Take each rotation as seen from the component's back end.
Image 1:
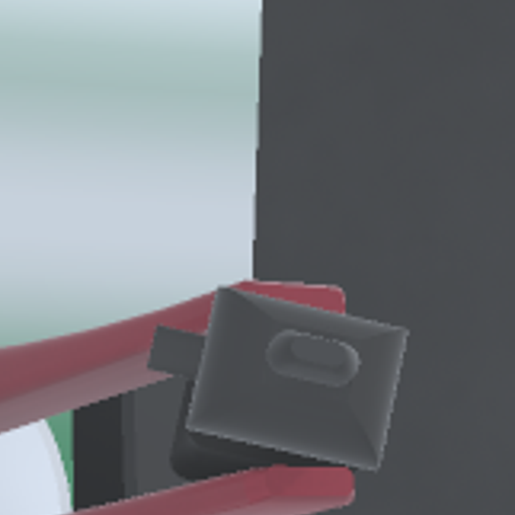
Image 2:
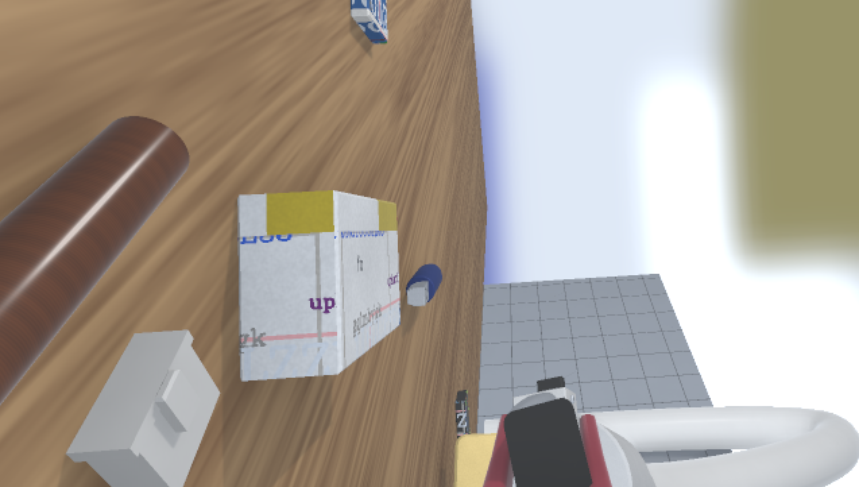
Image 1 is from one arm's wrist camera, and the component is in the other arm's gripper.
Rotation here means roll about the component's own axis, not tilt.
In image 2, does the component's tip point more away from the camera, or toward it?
away
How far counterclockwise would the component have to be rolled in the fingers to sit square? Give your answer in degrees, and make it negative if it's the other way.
-14
